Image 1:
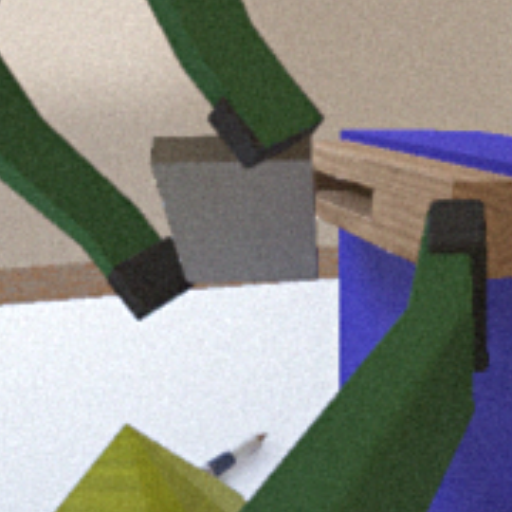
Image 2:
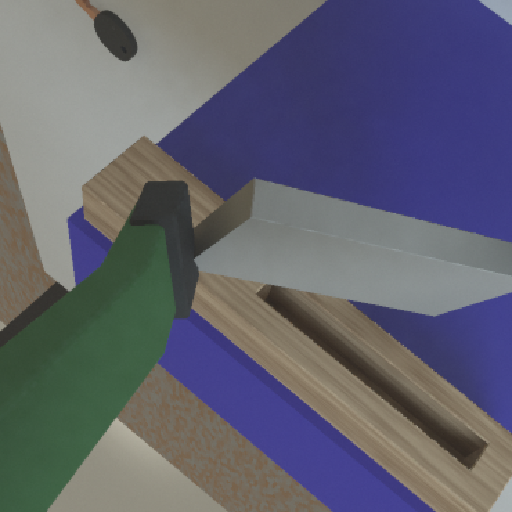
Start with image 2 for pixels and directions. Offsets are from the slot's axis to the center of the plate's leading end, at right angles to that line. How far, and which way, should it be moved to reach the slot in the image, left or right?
14.5 mm right

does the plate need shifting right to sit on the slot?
yes

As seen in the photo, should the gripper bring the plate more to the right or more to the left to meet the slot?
It should bring it more to the right.

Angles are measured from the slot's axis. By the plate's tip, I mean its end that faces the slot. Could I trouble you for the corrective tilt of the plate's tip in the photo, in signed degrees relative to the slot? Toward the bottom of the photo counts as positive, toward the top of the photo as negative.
+10°

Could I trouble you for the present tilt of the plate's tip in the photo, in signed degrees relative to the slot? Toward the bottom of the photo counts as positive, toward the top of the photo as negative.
-10°

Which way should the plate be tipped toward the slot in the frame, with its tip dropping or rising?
dropping

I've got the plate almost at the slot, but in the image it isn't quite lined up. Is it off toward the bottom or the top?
top

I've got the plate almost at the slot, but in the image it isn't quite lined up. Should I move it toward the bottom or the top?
bottom

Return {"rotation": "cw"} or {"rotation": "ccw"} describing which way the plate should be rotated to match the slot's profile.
{"rotation": "cw"}

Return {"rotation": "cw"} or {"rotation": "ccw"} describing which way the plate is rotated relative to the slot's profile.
{"rotation": "ccw"}

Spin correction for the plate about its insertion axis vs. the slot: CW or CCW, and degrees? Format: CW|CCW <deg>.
CW 38

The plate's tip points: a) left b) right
a

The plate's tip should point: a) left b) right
b
